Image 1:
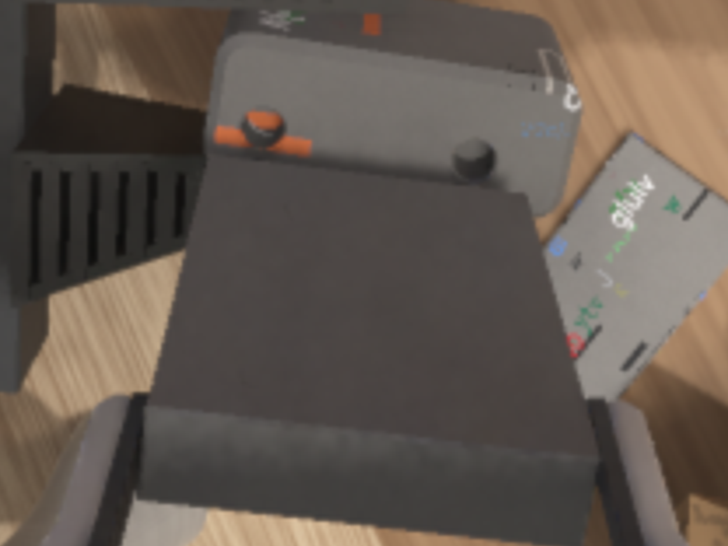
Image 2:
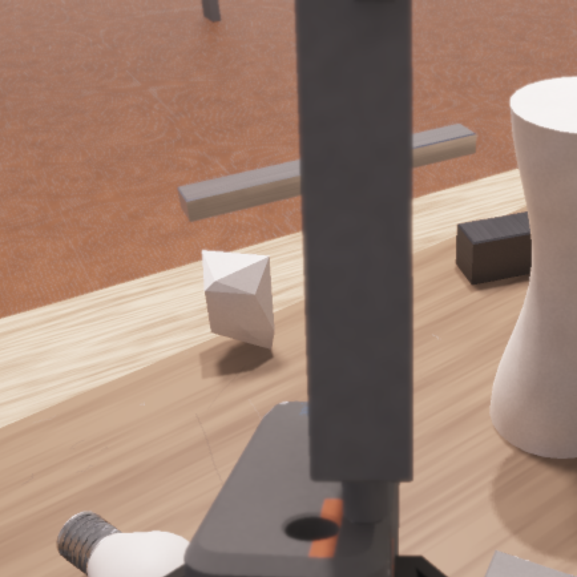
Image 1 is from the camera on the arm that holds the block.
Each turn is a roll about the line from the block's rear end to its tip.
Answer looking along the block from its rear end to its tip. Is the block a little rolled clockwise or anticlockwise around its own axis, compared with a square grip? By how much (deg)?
Clockwise, 7°
